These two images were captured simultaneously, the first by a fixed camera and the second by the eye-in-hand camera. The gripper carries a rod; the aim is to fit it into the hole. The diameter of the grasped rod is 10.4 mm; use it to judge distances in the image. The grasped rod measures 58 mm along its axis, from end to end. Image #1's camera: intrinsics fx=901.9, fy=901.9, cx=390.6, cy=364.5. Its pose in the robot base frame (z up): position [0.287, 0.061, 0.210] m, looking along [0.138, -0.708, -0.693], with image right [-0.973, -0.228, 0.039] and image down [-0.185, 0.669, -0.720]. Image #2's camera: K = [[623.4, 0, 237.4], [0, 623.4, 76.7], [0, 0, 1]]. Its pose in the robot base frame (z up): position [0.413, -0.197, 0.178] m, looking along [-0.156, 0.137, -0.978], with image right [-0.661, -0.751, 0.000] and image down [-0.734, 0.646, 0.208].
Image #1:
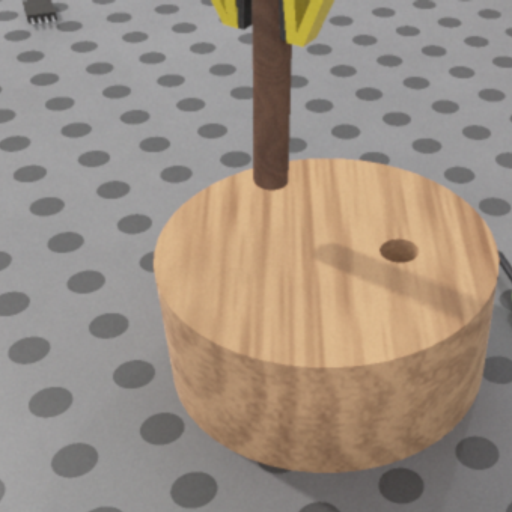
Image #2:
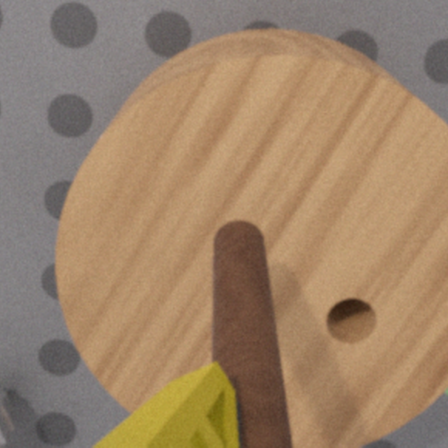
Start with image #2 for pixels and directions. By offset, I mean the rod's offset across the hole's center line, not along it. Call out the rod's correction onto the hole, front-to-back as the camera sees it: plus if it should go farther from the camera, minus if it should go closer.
+34.0 mm
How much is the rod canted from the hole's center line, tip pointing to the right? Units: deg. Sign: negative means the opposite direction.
-1
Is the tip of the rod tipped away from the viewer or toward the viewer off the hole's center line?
Toward
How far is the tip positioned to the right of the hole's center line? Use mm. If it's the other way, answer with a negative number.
-21.2
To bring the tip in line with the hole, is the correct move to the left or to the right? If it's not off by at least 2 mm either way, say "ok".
Right
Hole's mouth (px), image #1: (399, 250)
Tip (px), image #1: (270, 180)
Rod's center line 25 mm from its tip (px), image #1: (271, 104)
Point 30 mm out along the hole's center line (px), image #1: (404, 165)
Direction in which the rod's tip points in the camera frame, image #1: [-0.10, 0.69, 0.72]
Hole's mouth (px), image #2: (351, 321)
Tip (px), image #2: (238, 243)
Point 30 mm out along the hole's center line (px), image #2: (379, 412)
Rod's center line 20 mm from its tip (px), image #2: (242, 305)
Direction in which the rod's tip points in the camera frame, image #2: [-0.03, -0.27, 0.96]
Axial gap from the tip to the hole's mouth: 18.3 mm
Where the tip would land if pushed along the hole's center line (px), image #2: (238, 205)
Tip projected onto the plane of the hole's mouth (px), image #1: (274, 230)
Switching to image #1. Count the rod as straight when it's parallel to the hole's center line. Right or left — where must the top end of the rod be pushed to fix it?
It must be pushed to the left.
